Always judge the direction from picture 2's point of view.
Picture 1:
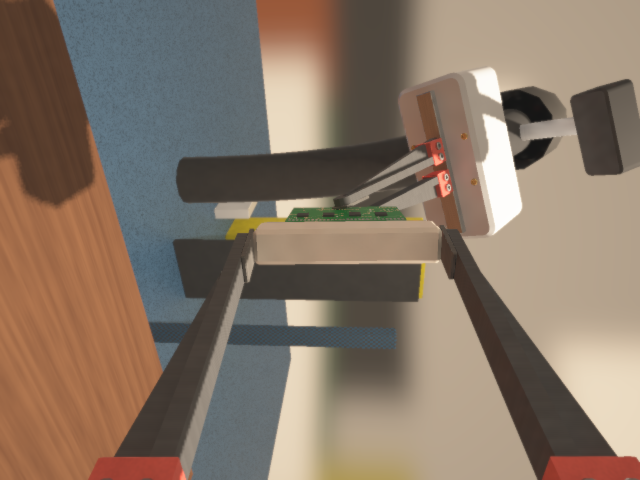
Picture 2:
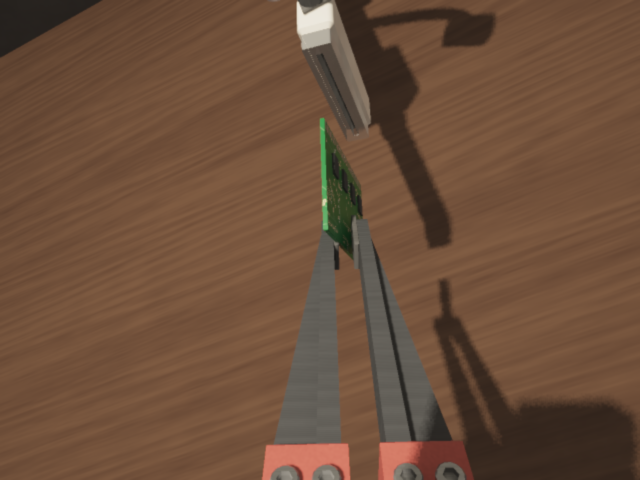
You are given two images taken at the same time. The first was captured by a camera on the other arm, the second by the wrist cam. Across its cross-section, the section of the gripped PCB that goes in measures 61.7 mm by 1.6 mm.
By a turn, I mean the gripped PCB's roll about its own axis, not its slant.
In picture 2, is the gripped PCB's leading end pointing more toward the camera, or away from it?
Away

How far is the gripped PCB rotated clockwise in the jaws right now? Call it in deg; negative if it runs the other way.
-15.2

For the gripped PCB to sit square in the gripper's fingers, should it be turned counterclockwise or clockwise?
Clockwise

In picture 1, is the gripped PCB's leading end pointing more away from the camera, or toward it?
Toward
